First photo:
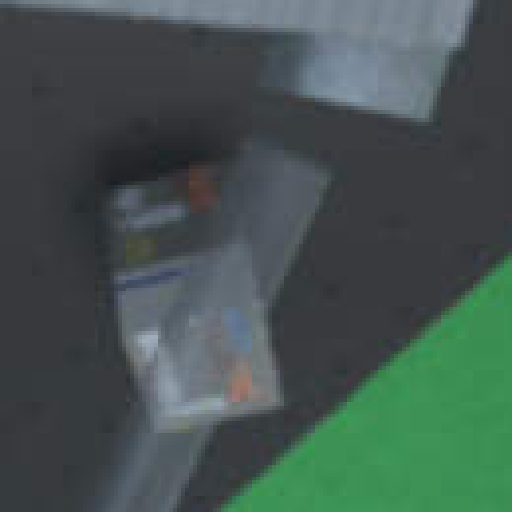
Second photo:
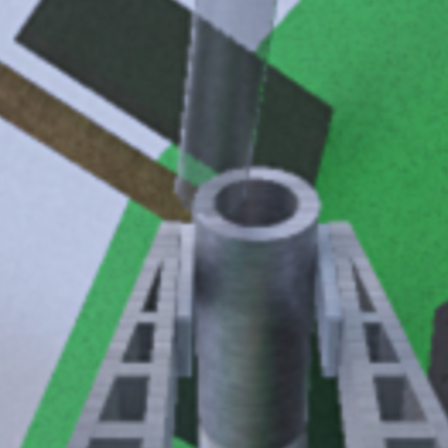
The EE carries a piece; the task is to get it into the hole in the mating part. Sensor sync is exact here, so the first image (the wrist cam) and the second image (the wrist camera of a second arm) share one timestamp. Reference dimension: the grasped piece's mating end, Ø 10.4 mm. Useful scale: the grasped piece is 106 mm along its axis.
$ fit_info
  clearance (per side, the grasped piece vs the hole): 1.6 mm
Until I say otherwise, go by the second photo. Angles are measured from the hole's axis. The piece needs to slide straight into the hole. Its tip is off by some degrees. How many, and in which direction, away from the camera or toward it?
8 degrees, away from the camera.
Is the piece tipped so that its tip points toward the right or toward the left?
Its tip points toward the left.
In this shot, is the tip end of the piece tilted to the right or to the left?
It's tilted to the left.
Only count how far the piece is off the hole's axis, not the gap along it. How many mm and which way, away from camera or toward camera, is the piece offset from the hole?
6.7 mm toward the camera.
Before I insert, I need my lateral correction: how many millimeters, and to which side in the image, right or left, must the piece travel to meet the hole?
7.1 mm, right
